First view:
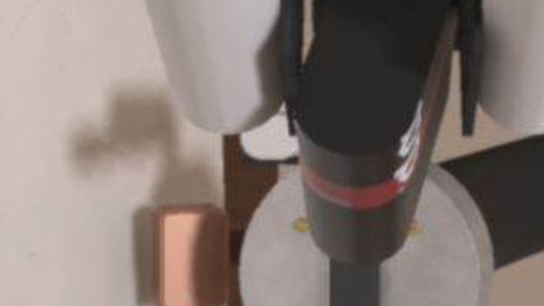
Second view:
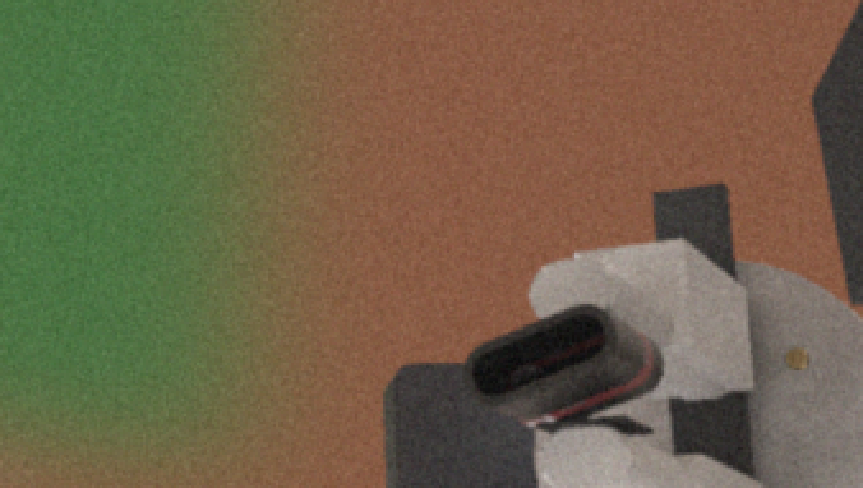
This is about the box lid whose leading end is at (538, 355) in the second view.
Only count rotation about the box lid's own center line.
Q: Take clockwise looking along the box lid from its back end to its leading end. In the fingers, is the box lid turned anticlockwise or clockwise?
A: Clockwise
